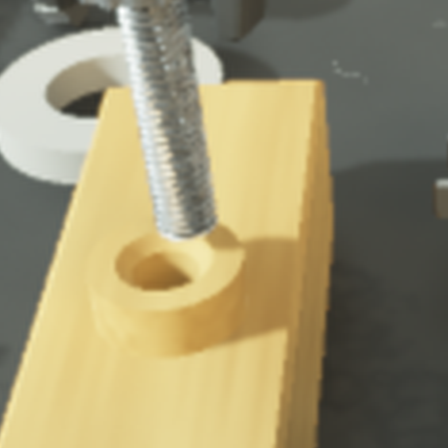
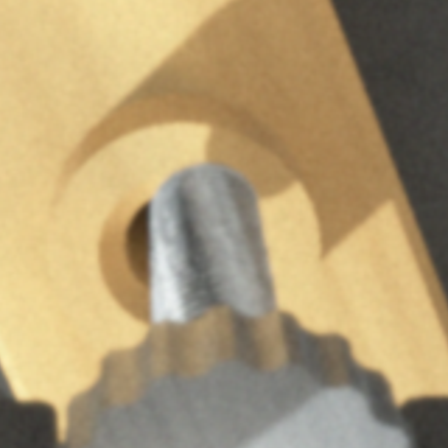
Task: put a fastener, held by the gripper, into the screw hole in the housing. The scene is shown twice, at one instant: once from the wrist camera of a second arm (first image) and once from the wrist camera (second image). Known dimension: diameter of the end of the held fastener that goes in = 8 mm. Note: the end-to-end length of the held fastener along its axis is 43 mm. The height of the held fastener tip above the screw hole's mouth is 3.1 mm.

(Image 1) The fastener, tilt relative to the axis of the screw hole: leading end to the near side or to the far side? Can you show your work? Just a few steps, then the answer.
Leading end at [187, 223]
30 mm back along its center line: [154, 17]
If it were straight, that would be at [156, 11]
The difference has a component of 5.4 px to the near side
At about 4.17 px/mm, that's 5.4 / 4.17 = 1.3 mm
Its back end leans asin(1.3 / 30) = 2° that way, so its leading end points to the far side
Answer: far side
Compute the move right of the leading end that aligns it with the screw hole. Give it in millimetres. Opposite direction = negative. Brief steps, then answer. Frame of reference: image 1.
Leading end at [187, 223], screw hole at [163, 260]
Gap along the axis ≈ 3.1 mm
Pushed straight in, it lands at [190, 242]
Its miss has a component of 28.9 px right
Scale that way ≈ 7.9 px/mm
Offset = 28.9 / 7.9 = 3.7 mm
Answer: -3.7
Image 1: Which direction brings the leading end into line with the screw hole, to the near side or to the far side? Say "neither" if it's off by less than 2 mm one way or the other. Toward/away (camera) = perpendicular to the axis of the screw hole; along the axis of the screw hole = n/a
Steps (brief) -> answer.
Image 1: leading end at [187, 223], screw hole at [163, 260]
Image 2: leading end at [204, 212], screw hole at [183, 253]
Let g be the gap along the axis, d the offset away from image 1's camera, and s the offset to the right in image 1
s ≈ 3.7 mm
In image 1 it looks 4.1 mm out along the axis: 0.8 g + 0.6 d - 0.01 s = 4.1
In image 2 it looks -2.9 mm out along the axis: 0.35 g - 0.79 d - 0.49 s = -2.9
Solving: g = 3.1 mm, d = 2.8 mm
Answer: near side
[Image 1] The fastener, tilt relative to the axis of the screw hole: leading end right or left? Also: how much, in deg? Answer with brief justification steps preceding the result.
Leading end at [187, 223]
30 mm back along its center line: [154, 17]
If it were straight, that would be at [156, 11]
The difference has a component of 3.3 px left
At about 8.8 px/mm, that's 3.3 / 8.8 = 0.4 mm
Its back end leans asin(0.4 / 30) = 1° that way, so its leading end points right
Answer: right, 1 degree
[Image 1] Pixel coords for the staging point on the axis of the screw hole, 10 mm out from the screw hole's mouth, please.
[153, 195]
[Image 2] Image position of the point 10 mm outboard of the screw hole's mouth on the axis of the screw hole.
[185, 305]
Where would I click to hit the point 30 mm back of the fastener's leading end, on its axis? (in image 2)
[226, 409]
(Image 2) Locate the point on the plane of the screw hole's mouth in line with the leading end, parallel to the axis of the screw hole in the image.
[203, 197]
